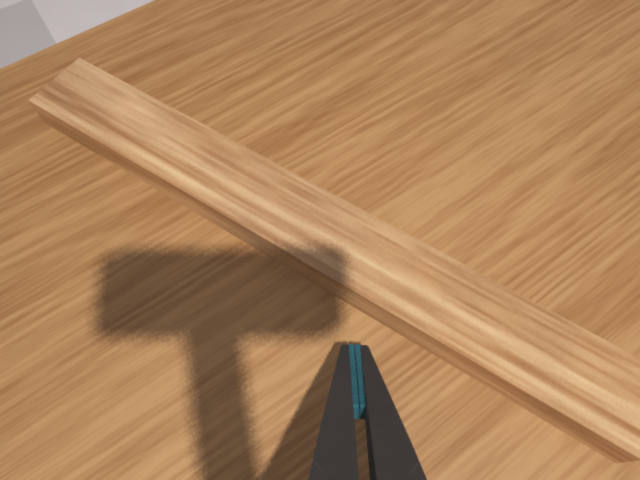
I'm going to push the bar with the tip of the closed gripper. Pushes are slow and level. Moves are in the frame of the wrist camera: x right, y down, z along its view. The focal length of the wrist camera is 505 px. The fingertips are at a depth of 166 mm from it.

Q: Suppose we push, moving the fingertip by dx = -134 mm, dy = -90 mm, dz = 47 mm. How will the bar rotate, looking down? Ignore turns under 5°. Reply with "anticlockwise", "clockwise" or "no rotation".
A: no rotation
